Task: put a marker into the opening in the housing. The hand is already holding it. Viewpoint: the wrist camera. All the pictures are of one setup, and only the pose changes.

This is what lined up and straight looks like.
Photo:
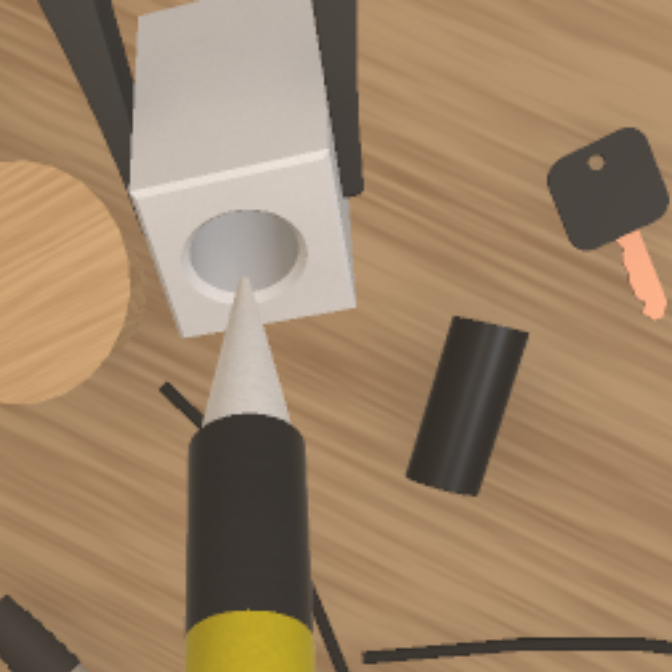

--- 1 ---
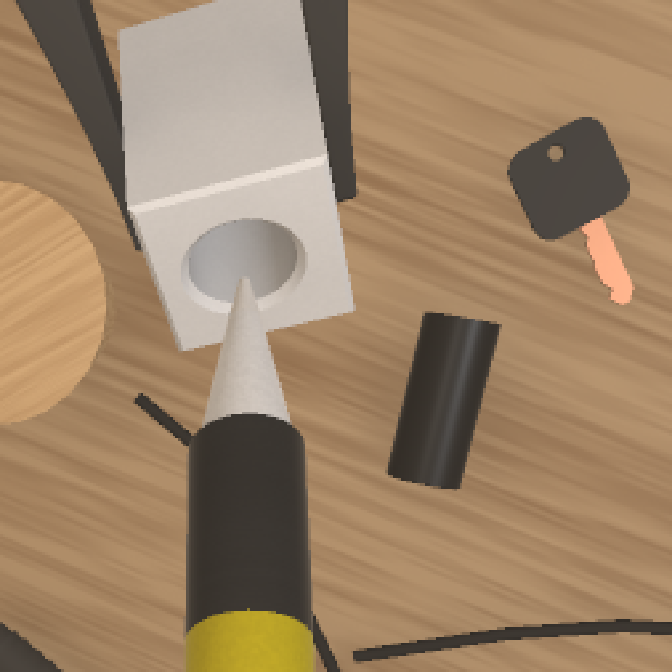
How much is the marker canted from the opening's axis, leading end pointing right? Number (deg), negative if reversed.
4
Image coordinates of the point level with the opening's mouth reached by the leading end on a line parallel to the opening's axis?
(242, 269)

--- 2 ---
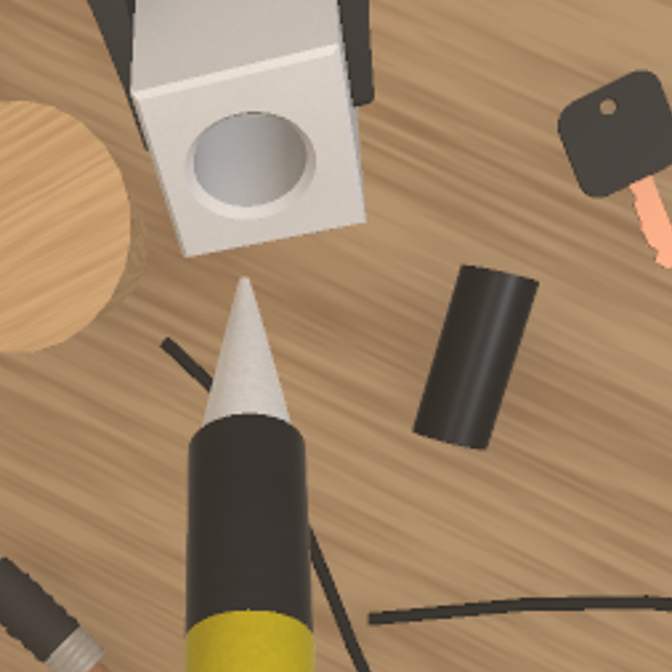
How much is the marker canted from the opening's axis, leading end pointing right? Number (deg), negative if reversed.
0
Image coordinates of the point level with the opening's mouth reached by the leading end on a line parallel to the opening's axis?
(243, 230)

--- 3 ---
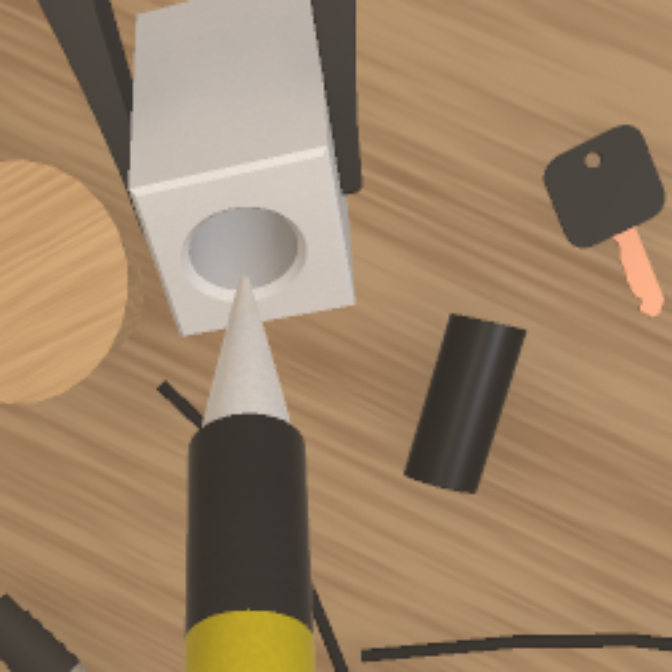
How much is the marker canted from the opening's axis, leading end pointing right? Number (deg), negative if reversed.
0
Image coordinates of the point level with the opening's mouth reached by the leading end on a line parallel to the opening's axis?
(243, 256)
